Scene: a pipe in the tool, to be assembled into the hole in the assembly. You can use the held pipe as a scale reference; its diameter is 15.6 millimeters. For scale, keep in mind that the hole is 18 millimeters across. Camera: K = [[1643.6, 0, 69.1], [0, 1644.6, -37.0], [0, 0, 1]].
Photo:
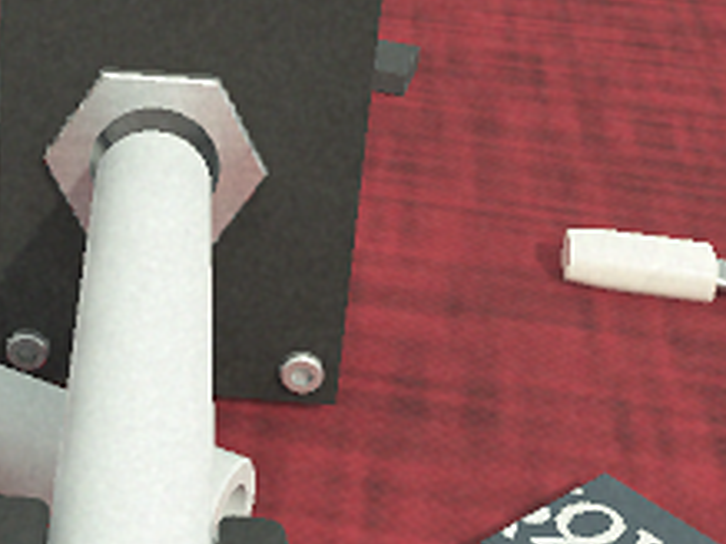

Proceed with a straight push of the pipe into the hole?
Yes. It's lined up and straight, so push it straight in.

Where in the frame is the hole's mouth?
(154,167)

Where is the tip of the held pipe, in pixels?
(152,183)

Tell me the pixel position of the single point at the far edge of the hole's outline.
(150,225)

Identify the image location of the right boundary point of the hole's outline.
(219,172)

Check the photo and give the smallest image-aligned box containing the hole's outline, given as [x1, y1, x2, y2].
[89, 108, 219, 225]

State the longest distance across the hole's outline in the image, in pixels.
131 px

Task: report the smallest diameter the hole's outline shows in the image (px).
117 px

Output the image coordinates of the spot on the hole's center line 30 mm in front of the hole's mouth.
(146,279)

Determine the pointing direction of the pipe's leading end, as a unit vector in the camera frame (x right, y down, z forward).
[0.07, -0.33, 0.94]

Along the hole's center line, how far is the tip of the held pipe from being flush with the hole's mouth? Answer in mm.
3.8 mm

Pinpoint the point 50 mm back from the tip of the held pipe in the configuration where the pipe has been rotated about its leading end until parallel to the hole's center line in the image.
(138,397)

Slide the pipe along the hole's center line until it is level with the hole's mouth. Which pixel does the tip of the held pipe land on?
(153,171)
